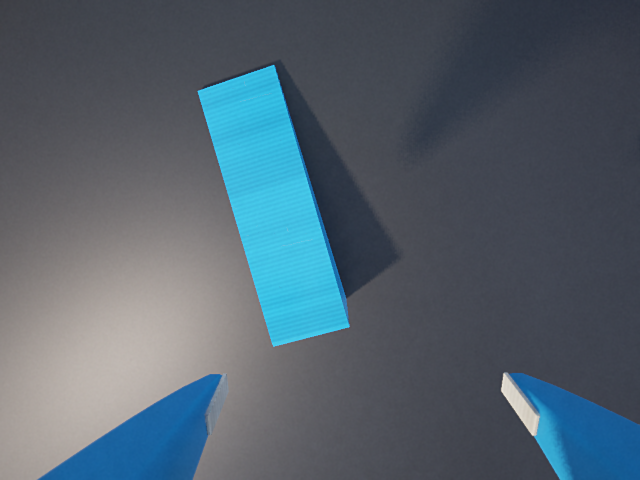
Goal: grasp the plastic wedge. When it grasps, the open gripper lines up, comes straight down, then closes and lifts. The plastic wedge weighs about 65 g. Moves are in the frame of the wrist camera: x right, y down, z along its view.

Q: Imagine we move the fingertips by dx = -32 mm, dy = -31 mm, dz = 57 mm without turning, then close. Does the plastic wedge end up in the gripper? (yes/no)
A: yes

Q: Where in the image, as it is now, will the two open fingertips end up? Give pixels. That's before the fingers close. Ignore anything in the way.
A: (193, 269) and (371, 267)

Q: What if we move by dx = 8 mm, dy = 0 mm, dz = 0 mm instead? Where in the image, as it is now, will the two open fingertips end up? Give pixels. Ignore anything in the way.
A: (254, 382) and (529, 381)

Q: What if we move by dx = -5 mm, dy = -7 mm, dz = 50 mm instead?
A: (245, 323) and (433, 321)
